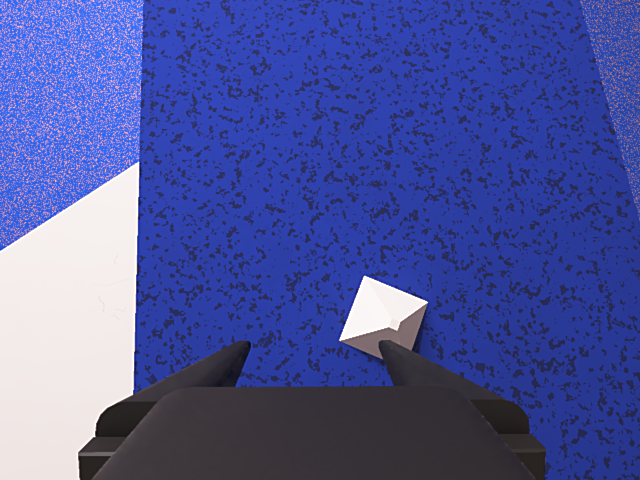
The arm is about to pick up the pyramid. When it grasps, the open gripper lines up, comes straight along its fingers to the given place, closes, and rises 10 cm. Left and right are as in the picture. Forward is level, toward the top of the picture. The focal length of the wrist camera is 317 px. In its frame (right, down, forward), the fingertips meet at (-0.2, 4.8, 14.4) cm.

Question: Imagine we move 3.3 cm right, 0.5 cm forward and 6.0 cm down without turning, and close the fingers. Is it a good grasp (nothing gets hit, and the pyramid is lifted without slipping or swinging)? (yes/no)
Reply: no

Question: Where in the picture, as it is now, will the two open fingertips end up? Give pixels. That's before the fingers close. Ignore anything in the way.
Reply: (321, 323) and (411, 323)

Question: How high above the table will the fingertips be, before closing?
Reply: 0.3 cm

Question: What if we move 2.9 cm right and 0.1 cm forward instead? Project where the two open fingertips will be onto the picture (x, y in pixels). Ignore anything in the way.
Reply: (315, 342) and (442, 342)

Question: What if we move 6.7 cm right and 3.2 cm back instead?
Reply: (401, 421) and (532, 420)

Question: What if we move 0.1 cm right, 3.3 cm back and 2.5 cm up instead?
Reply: (237, 452) and (399, 450)

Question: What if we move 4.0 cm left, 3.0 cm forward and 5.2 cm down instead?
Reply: (205, 283) and (297, 283)

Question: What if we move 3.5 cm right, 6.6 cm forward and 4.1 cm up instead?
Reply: (332, 173) and (488, 174)

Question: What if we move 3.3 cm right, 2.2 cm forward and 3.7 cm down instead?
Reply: (321, 296) and (420, 296)

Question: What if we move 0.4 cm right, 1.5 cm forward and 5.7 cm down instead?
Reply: (275, 307) and (366, 307)
